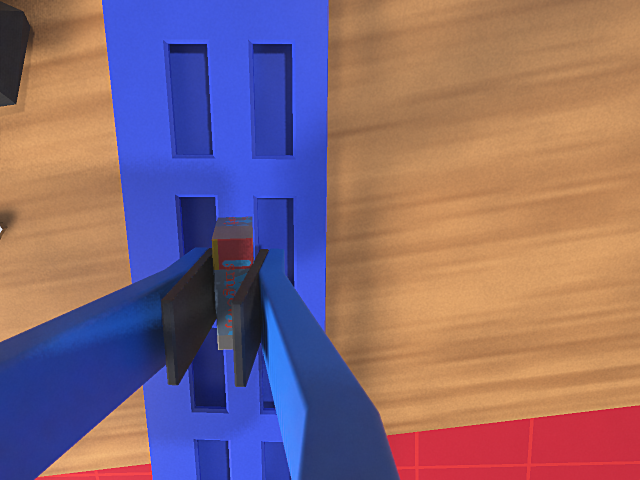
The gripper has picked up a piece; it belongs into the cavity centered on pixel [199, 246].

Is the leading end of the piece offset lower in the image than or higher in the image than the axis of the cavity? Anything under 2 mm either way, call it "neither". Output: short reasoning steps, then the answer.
Leading end at [237, 265], cavity at [199, 246]
Gap along the axis ≈ 10.0 mm
Pushed straight in, it lands at [243, 255]
Its miss has a component of 8.2 px toward the bottom of the picture
Scale that way ≈ 3.18 px/mm
Offset = 8.2 / 3.18 = 2.6 mm
Answer: lower

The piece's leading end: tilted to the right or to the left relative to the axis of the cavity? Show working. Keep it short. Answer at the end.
Leading end at [237, 265]
20 mm back along its center line: [235, 292]
If it were straight, that would be at [221, 292]
The difference has a component of 13.5 px to the right
At about 4.06 px/mm, that's 13.5 / 4.06 = 3.3 mm
Its rear end leans asin(3.3 / 20) = 9° that way, so its leading end points to the left
Answer: left

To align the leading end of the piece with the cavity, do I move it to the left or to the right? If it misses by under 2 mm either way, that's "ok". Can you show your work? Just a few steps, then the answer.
Leading end at [237, 265], cavity at [199, 246]
Gap along the axis ≈ 10.0 mm
Pushed straight in, it lands at [243, 255]
Its miss has a component of 43.8 px to the right
Scale that way ≈ 3.29 px/mm
Offset = 43.8 / 3.29 = 13.3 mm
Answer: left

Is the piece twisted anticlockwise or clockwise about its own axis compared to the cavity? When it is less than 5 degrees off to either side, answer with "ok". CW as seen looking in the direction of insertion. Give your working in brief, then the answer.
Across its leading end, its midline runs from [220, 266] to [254, 265]
Matched to the cavity, that would run from [220, 266] to [254, 265]
So it's rolled about 0°
Answer: ok

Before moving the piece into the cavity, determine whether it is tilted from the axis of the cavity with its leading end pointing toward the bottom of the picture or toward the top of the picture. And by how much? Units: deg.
0 degrees
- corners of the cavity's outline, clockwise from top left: [178, 197], [214, 197], [219, 292], [185, 292]
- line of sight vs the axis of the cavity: 23 degrees
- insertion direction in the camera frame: [0.04, -0.28, 0.96]
